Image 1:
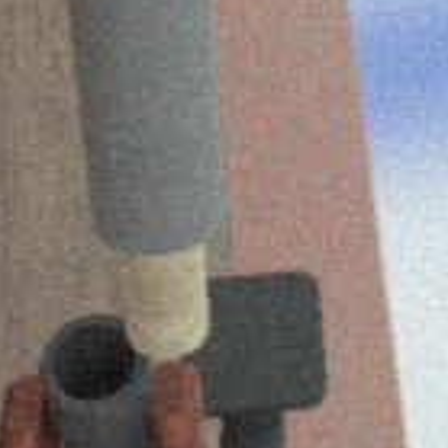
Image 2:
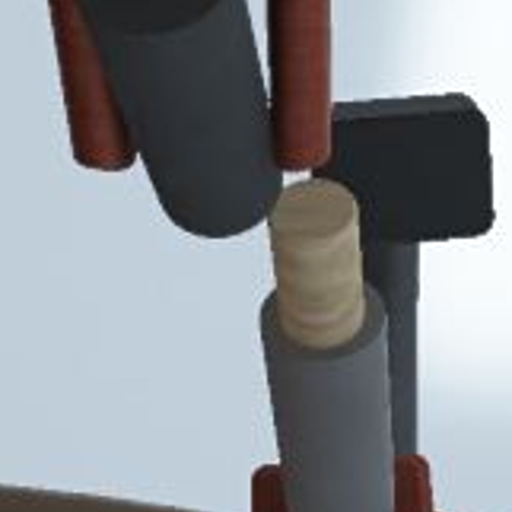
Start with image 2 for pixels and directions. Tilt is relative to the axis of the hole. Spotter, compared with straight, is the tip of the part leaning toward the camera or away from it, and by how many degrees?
Away from the camera, 19°

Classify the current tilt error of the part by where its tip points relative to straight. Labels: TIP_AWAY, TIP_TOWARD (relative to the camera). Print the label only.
TIP_AWAY

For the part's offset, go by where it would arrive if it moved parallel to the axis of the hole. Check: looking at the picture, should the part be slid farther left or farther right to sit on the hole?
Farther left

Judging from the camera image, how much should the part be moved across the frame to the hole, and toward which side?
8 mm toward the left

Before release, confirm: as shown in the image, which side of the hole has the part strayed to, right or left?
Right

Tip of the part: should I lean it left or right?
Left.

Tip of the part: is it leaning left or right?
Right.

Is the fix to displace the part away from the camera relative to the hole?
Yes

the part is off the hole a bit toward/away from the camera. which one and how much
toward, 3 mm
